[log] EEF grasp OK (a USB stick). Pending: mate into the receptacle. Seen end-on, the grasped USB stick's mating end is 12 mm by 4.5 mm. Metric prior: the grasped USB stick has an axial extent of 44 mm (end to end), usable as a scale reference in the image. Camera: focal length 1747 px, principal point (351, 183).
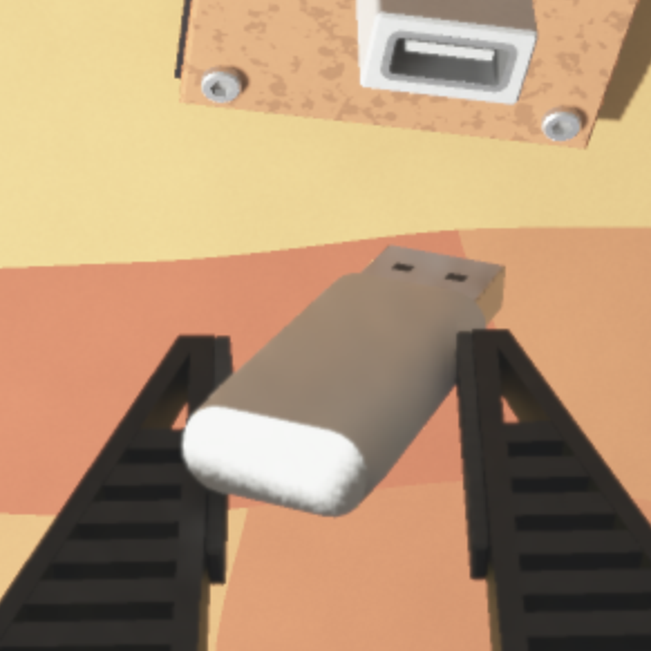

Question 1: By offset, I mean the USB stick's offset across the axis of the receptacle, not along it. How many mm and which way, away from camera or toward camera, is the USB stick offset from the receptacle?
1 mm away from the camera.

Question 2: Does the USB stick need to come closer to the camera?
Yes.

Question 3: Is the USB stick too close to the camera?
No.

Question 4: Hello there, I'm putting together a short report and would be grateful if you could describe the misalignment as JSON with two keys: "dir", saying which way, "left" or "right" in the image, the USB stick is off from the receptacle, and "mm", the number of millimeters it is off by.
{"dir": "left", "mm": 3}

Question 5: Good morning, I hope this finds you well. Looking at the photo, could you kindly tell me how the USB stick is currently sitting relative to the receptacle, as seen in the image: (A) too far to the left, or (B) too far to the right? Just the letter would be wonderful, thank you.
A

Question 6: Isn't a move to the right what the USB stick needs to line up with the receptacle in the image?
Yes

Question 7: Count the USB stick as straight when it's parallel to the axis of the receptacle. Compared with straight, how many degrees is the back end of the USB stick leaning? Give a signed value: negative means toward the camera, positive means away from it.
-29°

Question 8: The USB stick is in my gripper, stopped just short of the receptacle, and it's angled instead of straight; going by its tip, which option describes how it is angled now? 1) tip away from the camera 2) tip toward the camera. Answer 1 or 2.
1

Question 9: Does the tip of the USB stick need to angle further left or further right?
Further left

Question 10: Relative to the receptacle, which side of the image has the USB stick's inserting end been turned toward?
Right

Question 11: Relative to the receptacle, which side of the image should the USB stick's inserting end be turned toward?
Left

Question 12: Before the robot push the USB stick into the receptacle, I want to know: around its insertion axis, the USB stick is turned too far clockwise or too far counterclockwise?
Too far counterclockwise

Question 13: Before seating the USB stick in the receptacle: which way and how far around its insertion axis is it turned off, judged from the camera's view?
counterclockwise 10°

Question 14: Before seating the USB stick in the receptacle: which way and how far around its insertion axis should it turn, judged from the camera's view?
clockwise 10°
